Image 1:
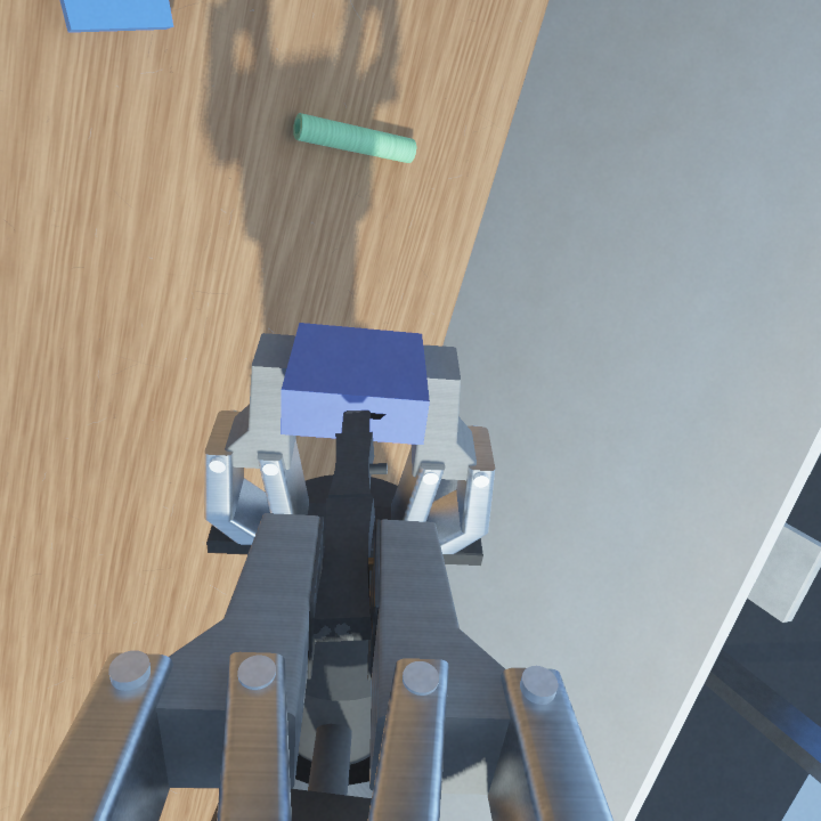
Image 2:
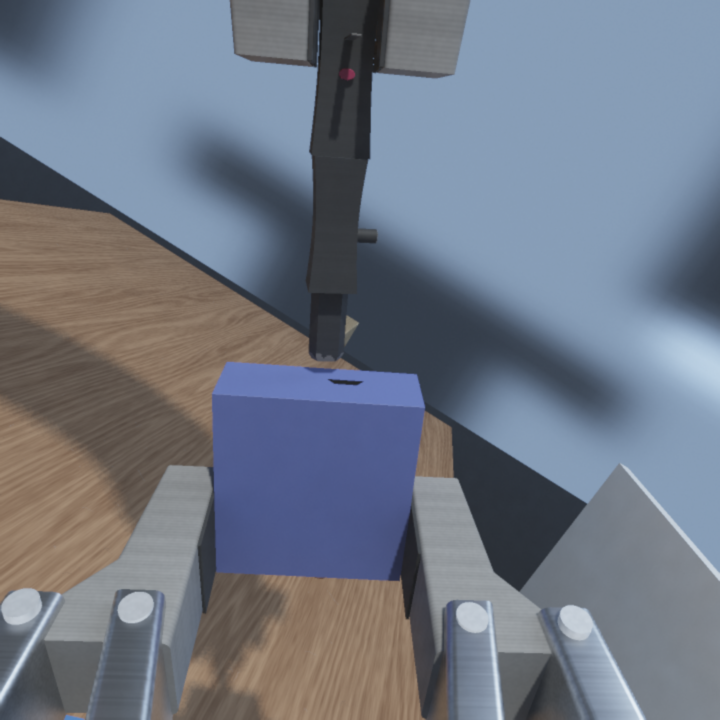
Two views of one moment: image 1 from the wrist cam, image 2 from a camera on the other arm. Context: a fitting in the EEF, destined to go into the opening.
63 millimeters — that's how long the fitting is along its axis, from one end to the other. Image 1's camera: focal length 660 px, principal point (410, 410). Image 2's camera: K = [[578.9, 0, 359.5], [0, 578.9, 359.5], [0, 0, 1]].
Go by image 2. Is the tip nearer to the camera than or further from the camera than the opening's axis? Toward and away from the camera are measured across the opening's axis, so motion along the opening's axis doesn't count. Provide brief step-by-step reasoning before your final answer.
Image 2: tip at (326, 359), opening at (345, 382)
Image 1: tip at (357, 412), opening at (372, 416)
Let g be the gap along the axis, d the offset away from image 2's camera, and s the offset to the right in image 2
s ≈ -3.7 mm
In image 2 it looks 3.7 mm out along the axis: 0.9 g + 0.44 d + 0.01 s = 3.7
In image 1 it looks -0.7 mm out along the axis: 0.53 g - 0.85 d + 0.06 s = -0.7
Solving: g = 3.0 mm, d = 2.4 mm
Answer: Further
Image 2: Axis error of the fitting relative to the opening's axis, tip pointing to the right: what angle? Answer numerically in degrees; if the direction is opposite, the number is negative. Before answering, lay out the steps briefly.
Tip at (326, 359)
50 mm back along its center line: (346, 38)
If it were straight, that would be at (346, 38)
The difference has a component of 0.0 px to the left
At about 7.07 px/mm, that's 0.0 / 7.07 = 0.0 mm
Its tail end leans asin(0.0 / 50) = 0° that way
Answer: 0
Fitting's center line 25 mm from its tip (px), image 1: (352, 478)
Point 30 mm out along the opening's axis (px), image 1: (369, 495)
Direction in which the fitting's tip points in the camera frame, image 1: [-0.03, -0.52, 0.85]
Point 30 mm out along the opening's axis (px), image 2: (359, 208)
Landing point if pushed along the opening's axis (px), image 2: (325, 375)
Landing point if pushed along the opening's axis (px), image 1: (357, 406)
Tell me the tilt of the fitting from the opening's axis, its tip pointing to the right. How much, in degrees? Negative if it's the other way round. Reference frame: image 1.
0
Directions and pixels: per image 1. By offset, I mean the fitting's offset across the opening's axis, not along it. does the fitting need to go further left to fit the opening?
no
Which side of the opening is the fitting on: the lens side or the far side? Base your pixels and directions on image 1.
the lens side
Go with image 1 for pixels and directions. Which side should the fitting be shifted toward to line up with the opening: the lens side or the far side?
the far side
